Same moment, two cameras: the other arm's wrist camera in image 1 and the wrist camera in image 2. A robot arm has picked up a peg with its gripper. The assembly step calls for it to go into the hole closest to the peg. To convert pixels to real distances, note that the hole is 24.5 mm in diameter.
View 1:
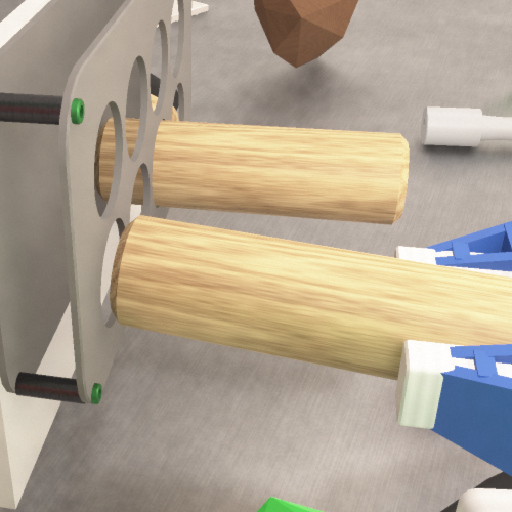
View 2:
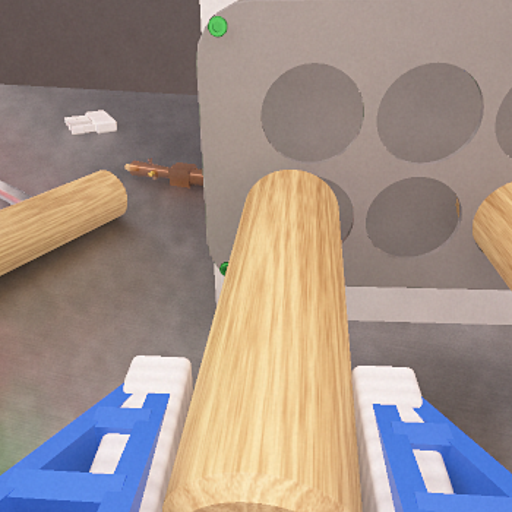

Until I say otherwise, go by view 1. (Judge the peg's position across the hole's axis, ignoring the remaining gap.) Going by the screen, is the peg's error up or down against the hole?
The error is up on the screen.
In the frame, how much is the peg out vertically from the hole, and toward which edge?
1 mm, toward the top edge
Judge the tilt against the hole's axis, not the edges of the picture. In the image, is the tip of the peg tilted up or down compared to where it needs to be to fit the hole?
up
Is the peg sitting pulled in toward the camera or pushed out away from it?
Pulled in toward the camera, 6 mm.
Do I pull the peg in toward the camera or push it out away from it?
Push it out away from the camera, 6 mm.
